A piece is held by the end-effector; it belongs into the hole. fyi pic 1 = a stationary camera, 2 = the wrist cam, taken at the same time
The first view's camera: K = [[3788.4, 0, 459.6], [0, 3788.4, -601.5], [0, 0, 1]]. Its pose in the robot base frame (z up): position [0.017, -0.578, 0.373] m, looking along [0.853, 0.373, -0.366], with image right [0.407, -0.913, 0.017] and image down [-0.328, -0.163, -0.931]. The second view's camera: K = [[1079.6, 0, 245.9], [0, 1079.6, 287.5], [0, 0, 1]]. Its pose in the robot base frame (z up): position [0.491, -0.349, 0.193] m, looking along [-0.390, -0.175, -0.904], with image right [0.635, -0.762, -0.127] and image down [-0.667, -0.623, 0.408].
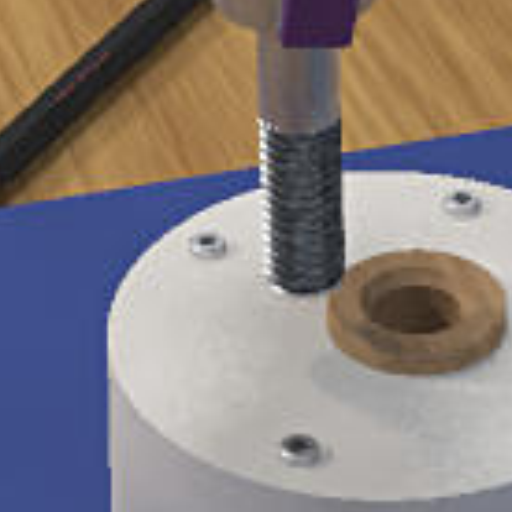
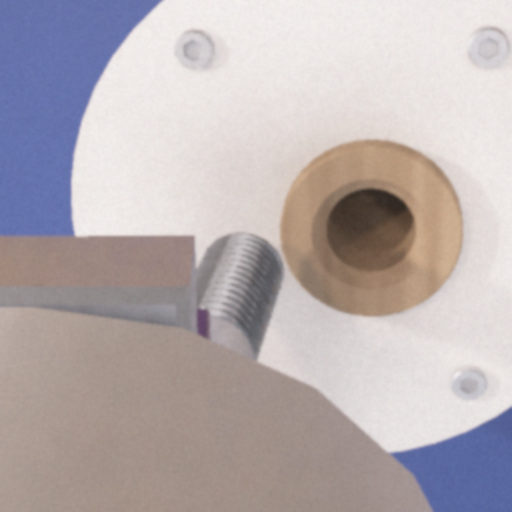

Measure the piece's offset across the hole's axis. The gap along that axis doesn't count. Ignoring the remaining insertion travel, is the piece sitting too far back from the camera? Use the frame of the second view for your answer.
Yes.

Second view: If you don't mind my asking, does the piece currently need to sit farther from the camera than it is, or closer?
closer
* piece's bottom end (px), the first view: (305,277)
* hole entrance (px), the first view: (417,299)
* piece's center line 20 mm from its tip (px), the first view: (301,158)
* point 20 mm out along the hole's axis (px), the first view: (418,183)
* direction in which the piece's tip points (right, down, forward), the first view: [0.02, 0.93, 0.36]
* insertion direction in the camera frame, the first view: [-0.02, 0.93, 0.37]
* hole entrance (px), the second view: (370,235)
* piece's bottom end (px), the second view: (243,269)
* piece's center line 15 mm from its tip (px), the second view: (224,314)
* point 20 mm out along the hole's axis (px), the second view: (367,292)
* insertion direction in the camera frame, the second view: [0.13, -0.41, 0.90]
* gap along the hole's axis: 8.6 mm
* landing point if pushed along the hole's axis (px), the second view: (250,246)
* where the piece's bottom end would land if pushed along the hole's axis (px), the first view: (305,327)

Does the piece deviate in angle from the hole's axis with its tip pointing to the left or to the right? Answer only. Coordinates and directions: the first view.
right

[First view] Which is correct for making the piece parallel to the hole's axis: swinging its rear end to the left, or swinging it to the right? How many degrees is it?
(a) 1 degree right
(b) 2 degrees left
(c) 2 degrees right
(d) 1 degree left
c

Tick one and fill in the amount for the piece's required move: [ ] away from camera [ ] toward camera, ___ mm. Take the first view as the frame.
Away from camera, 7.0 mm

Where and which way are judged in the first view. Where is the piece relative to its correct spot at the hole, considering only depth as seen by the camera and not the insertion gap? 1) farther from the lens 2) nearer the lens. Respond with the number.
2
